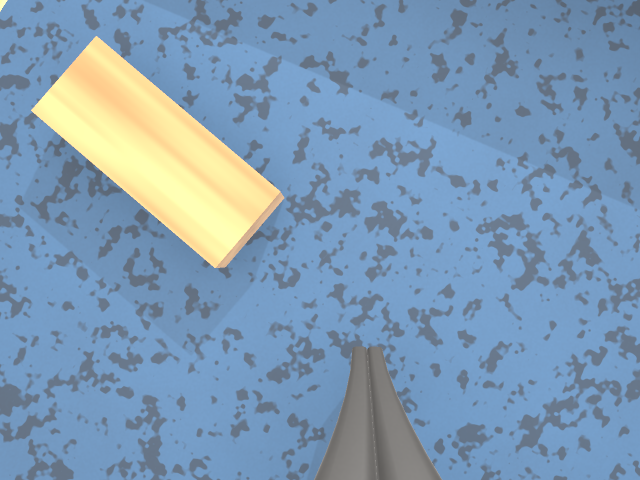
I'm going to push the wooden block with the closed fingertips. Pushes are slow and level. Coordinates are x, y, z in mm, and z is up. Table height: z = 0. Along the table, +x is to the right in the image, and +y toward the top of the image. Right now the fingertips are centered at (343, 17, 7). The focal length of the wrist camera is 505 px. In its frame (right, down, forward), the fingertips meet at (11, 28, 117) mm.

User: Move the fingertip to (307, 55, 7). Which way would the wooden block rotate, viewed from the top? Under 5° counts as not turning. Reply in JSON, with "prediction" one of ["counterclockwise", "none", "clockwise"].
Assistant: {"prediction": "none"}
